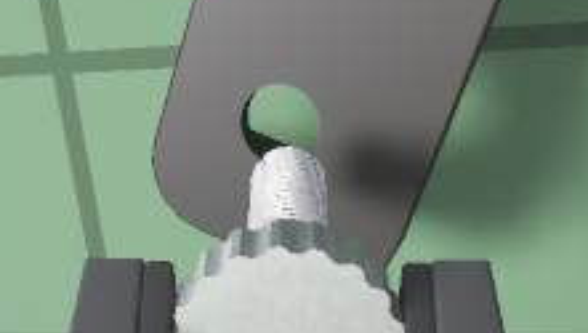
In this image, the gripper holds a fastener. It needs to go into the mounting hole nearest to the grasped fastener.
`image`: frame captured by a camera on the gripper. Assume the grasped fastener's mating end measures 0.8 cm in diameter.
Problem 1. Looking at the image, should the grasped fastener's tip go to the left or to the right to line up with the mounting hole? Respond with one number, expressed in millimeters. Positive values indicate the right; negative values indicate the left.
-3.6
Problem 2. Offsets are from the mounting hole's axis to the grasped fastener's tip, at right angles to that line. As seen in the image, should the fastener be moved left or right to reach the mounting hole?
Left
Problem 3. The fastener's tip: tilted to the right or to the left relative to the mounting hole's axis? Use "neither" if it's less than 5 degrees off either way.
Left
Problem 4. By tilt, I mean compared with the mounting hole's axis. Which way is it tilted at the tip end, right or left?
left
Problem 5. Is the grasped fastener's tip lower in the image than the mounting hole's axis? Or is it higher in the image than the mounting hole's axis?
Lower
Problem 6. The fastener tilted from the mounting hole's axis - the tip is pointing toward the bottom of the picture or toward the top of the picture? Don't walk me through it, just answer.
Up
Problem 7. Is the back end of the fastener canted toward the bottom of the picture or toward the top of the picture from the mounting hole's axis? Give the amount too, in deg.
Down, 2.0 degrees
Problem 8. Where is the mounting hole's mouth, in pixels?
[280, 125]
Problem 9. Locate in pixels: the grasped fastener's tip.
[288, 180]
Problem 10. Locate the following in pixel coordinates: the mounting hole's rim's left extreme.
[240, 123]
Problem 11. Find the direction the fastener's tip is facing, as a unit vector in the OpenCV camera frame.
[-0.02, -0.48, 0.87]
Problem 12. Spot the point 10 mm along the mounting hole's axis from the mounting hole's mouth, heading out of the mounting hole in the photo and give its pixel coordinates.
[254, 150]
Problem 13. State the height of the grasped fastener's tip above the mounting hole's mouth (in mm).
9.5 mm
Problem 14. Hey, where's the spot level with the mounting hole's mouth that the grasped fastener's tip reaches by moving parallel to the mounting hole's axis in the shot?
[311, 155]
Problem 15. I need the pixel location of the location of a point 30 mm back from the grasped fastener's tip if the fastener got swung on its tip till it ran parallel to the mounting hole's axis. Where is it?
[192, 281]
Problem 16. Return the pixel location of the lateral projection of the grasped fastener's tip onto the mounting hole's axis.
[255, 149]
